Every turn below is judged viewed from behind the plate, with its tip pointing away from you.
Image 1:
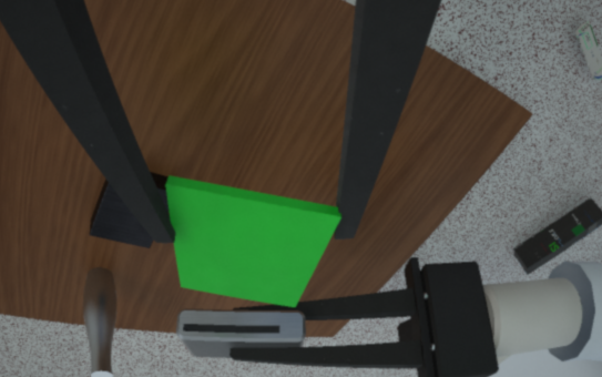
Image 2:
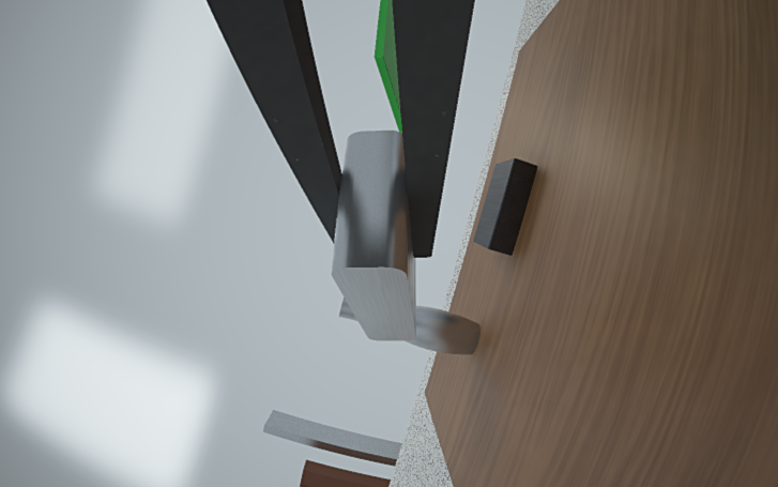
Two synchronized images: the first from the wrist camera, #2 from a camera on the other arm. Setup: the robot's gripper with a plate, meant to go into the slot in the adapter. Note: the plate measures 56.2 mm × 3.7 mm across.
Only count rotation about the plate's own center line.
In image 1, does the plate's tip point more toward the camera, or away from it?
away

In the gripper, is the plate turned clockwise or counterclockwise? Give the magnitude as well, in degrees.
clockwise, 7°
